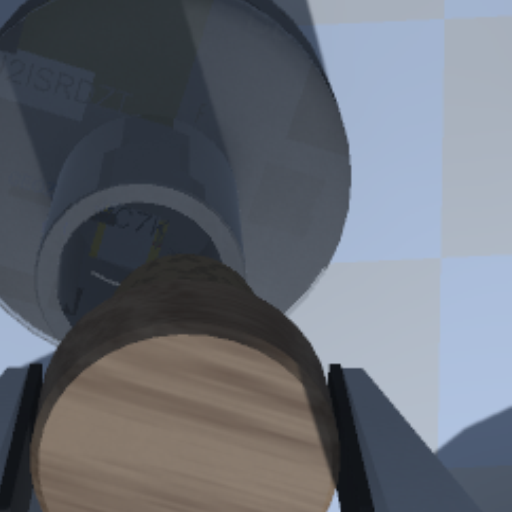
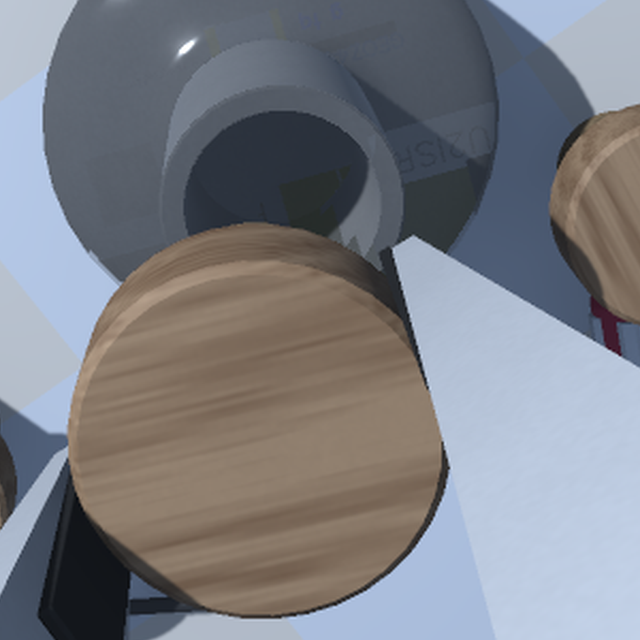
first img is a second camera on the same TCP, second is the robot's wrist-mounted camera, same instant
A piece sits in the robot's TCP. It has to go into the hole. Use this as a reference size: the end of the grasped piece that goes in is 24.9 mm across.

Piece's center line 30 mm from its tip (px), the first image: (185, 432)
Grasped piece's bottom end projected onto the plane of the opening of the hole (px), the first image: (184, 265)
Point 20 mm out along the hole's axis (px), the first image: (136, 335)
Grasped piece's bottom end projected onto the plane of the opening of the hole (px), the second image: (250, 251)
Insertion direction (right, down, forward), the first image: [-0.02, -0.37, 0.93]
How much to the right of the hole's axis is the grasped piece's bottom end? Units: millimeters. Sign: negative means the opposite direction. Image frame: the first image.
6.5
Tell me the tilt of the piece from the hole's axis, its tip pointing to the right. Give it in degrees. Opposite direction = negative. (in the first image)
-1
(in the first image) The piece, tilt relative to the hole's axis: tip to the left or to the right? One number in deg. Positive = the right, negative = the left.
-1
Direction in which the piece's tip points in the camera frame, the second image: [0.06, -0.21, 0.98]
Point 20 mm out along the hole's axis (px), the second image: (289, 252)
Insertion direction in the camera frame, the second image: [0.04, -0.22, 0.97]
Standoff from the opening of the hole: 23.4 mm
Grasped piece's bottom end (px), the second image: (255, 311)
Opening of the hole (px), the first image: (140, 282)
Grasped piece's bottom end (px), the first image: (184, 326)
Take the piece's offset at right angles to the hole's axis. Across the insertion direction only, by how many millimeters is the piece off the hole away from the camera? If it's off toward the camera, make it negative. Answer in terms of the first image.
-3.2 mm
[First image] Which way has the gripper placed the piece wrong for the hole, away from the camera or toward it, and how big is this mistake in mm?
Toward the camera, 3.2 mm.
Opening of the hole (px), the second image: (282, 206)
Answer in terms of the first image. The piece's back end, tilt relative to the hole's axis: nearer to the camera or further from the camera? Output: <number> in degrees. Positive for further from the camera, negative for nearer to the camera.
1
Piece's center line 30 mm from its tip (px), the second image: (257, 413)
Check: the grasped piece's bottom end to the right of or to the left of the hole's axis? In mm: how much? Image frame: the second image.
Left, 4.7 mm
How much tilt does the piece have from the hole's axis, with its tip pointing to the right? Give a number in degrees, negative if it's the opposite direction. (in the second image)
1
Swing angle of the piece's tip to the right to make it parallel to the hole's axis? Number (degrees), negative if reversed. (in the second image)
-1
